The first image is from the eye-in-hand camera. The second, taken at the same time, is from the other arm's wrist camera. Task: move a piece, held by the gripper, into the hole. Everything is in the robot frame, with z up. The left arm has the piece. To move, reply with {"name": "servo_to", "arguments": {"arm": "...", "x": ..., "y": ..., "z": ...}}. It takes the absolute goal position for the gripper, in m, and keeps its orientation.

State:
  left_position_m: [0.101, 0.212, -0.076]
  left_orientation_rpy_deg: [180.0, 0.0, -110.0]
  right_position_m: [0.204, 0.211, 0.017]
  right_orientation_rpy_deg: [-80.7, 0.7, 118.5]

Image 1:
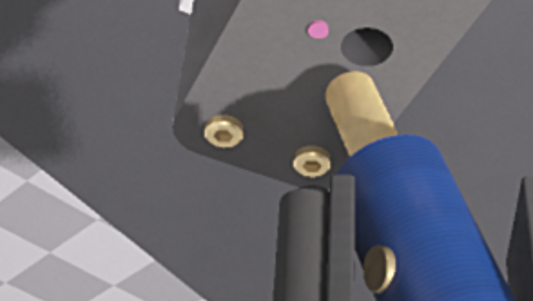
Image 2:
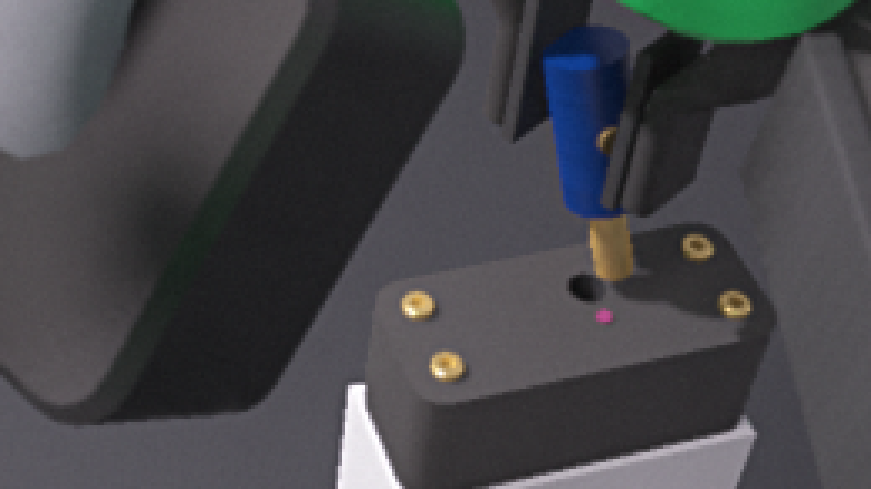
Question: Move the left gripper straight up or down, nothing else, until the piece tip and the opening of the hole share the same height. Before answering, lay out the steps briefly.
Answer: Now at [0.101, 0.212, -0.076]
Move by [0.000, 0.000, -0.003]
x: 0.101 + 0.000 = 0.101
y: 0.212 + 0.000 = 0.212
z: -0.076 - 0.003 = -0.079
Answer: {"name": "servo_to", "arguments": {"arm": "left", "x": 0.101, "y": 0.212, "z": -0.079}}
